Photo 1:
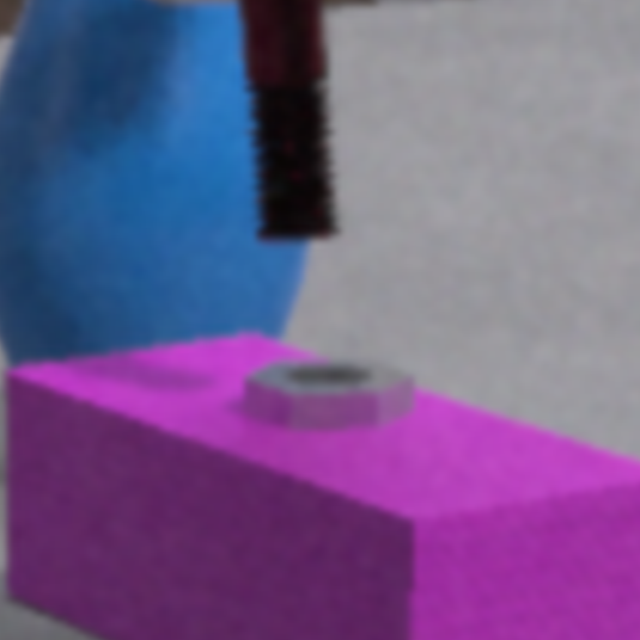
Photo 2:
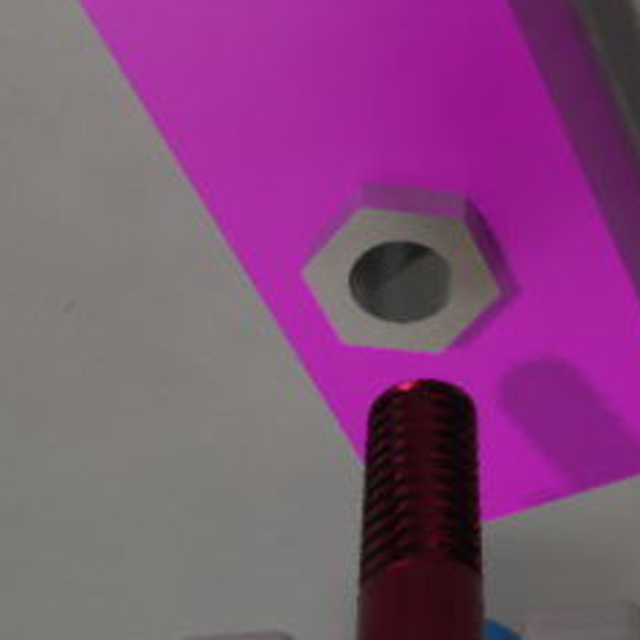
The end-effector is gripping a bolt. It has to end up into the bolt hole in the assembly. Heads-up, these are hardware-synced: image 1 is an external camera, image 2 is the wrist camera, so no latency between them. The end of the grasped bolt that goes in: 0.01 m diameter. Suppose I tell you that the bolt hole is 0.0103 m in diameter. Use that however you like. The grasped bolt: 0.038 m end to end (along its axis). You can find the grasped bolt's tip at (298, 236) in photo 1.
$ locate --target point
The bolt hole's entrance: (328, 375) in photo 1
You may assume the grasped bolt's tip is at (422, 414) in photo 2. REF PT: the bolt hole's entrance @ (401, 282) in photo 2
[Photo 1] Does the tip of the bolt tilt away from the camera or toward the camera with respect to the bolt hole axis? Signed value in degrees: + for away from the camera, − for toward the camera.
-3
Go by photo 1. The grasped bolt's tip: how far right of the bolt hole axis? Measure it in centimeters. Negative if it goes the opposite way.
-0.35
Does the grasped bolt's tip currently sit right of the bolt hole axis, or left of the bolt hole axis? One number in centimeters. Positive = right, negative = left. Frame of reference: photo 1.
-0.35
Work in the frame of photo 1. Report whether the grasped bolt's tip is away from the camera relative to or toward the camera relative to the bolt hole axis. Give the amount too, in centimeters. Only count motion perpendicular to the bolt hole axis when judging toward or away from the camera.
Away, 0.13 cm
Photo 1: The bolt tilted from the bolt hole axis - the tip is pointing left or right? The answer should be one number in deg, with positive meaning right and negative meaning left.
5
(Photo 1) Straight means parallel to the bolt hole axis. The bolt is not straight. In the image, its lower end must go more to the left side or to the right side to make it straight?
left
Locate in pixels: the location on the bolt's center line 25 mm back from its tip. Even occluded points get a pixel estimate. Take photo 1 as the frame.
(281, 15)
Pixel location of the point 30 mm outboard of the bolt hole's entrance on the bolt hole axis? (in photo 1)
(330, 112)
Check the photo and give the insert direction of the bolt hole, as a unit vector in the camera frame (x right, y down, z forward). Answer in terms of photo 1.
[0.01, 0.97, 0.22]
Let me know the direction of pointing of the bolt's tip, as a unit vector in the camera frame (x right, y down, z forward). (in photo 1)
[0.08, 0.98, 0.16]
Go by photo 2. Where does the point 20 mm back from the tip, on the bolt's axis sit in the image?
(420, 618)
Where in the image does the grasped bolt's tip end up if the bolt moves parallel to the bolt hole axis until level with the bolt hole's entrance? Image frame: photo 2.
(434, 298)
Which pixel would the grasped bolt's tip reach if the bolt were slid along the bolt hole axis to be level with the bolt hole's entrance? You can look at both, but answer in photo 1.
(298, 372)
